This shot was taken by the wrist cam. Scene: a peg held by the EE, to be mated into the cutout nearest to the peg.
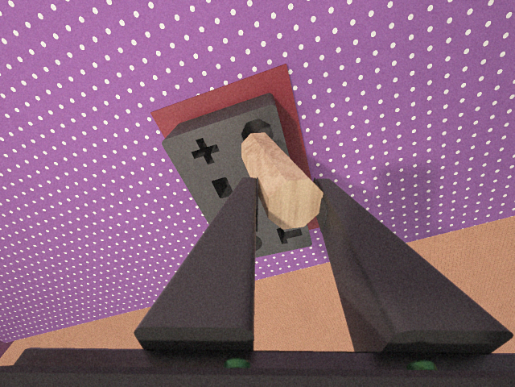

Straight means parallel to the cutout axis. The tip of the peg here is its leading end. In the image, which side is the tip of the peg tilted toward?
Left
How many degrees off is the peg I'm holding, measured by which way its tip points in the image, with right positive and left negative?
-12°
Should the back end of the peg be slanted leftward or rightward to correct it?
It should be slanted leftward.
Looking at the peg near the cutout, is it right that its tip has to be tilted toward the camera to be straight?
Yes
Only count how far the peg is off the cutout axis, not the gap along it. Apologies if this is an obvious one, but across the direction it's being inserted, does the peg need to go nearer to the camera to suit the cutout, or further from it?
nearer
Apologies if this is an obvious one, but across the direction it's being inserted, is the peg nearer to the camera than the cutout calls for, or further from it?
further
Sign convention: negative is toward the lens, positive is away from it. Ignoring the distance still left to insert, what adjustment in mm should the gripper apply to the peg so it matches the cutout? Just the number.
-1.4
